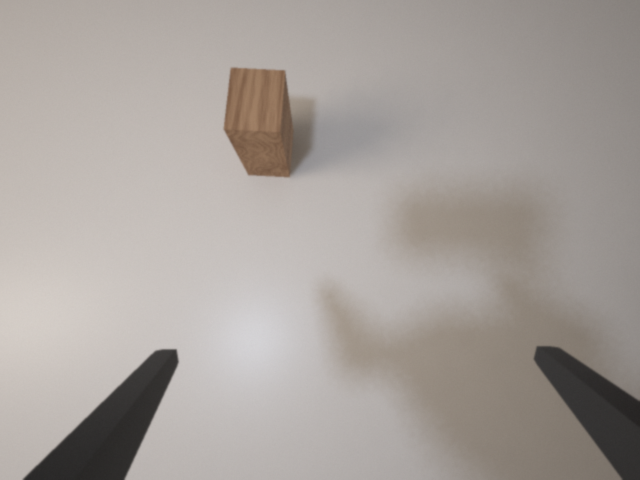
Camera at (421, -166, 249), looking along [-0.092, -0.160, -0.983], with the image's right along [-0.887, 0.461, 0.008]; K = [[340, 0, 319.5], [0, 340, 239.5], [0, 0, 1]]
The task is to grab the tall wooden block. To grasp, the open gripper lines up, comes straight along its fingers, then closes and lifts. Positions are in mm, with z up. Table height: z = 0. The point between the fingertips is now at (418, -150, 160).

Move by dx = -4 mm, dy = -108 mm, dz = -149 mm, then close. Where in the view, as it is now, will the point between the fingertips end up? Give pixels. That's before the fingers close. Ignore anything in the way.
(269, 185)

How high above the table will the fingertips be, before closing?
11 mm

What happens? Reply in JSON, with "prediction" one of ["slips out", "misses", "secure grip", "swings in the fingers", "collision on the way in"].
{"prediction": "misses"}

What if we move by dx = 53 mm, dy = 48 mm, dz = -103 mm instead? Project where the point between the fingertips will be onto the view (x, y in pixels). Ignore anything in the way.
(289, 461)

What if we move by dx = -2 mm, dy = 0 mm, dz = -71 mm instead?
(342, 329)
